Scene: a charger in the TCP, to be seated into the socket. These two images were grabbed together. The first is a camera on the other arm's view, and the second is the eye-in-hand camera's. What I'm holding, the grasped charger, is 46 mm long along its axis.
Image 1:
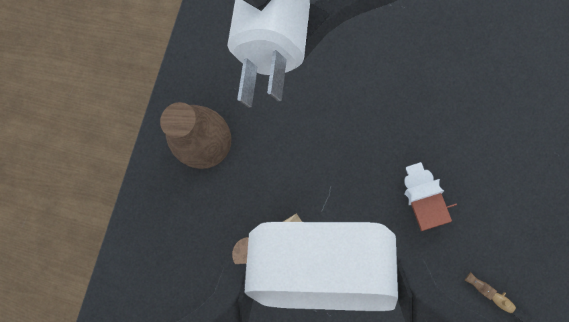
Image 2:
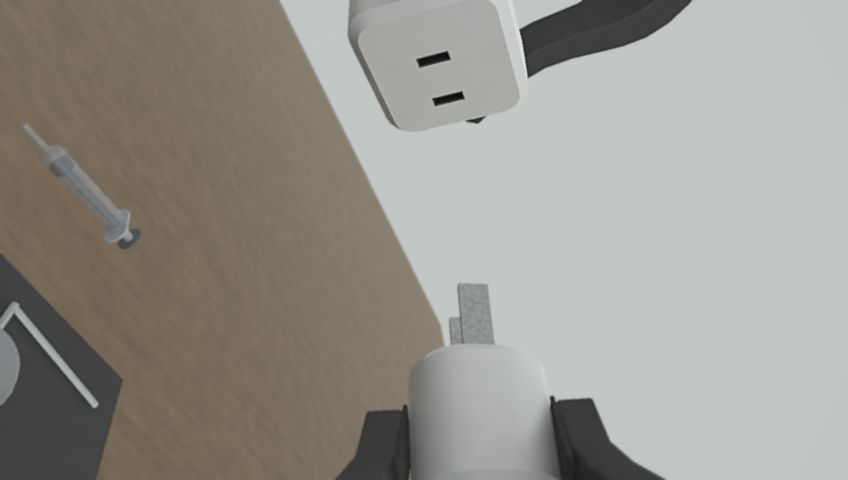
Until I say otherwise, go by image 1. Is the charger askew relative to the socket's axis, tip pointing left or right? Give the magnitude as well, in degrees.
Left, 3.3 deg
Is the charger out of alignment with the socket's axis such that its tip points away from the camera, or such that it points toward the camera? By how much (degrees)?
Away, 2.7 deg
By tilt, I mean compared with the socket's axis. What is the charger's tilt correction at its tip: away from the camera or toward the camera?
The tip needs 2.7° toward the camera.
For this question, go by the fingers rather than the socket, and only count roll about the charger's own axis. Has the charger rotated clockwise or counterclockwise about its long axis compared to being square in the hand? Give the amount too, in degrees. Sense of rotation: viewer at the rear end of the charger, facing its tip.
Clockwise, 11.8 deg
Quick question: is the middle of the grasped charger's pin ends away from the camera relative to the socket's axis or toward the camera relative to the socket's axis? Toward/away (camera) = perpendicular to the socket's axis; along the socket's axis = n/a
Away
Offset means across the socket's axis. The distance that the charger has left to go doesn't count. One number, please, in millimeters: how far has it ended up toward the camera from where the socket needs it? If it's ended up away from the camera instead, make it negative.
-5.8 mm
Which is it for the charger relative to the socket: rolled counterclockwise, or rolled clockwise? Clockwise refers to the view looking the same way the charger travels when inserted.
Clockwise
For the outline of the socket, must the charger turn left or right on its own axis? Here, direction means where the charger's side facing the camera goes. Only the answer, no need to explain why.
Right
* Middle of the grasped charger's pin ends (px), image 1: [259, 100]
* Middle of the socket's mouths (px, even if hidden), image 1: [316, 238]
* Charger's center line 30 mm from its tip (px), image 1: [269, 26]
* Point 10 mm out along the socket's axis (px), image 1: [317, 205]
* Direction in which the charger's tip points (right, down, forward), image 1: [-0.11, 0.93, -0.34]
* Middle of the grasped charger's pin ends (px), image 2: [467, 301]
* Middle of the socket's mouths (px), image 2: [441, 79]
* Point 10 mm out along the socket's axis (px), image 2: [442, 109]
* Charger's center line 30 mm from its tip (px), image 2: [479, 429]
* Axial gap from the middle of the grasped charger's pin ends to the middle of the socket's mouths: 47.9 mm
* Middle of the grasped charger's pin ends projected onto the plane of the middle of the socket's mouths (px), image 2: [456, 141]
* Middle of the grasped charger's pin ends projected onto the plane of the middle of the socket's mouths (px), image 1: [248, 239]
